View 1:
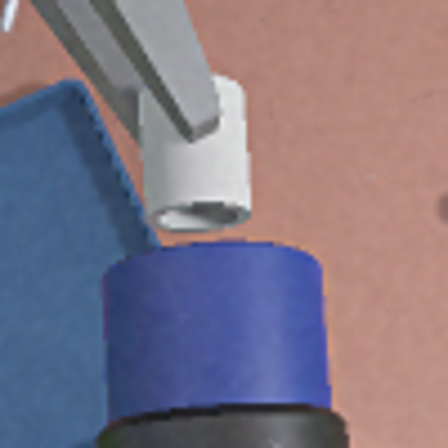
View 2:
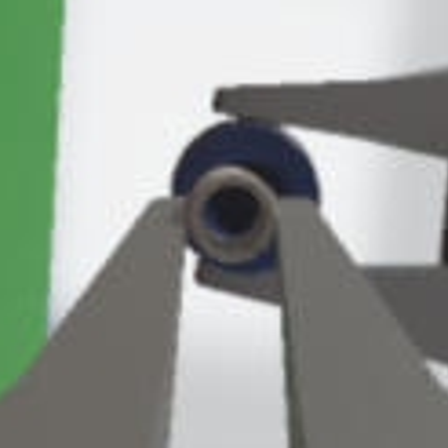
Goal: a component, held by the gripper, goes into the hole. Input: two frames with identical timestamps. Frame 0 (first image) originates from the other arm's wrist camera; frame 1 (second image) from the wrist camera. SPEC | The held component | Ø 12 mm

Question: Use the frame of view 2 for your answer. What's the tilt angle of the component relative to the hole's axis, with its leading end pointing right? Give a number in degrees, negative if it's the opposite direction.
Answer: -3
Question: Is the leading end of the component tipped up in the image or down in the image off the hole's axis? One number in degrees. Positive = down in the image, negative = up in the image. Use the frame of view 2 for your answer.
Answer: 0
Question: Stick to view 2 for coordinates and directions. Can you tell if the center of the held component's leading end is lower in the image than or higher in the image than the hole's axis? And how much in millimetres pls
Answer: lower, 0.7 mm
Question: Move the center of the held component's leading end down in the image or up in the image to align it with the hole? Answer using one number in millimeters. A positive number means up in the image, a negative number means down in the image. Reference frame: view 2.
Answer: 0.7
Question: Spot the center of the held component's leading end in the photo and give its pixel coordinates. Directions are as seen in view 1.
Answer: x=198, y=218
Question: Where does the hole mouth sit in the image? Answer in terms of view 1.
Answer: x=211, y=273
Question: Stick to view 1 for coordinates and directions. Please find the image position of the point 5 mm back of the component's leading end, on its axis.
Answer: x=196, y=174
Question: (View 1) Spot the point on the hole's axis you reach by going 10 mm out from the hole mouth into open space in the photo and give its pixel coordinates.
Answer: x=205, y=185
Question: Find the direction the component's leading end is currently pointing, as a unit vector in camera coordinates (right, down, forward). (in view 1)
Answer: [0.07, 1.00, -0.06]
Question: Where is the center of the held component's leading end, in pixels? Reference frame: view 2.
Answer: x=229, y=208
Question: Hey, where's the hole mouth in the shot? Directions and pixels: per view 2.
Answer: x=246, y=199
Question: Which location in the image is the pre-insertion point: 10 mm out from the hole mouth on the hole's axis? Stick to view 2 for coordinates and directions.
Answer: x=247, y=204
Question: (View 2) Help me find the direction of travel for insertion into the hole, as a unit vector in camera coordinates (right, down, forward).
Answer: [0.01, -0.07, 1.00]
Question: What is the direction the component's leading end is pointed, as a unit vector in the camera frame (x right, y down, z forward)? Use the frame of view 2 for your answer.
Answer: [-0.03, -0.08, 1.00]
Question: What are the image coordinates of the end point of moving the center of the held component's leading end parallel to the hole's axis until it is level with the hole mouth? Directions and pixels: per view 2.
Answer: x=229, y=204
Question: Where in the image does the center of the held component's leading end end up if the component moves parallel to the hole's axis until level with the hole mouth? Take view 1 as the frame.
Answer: x=202, y=280
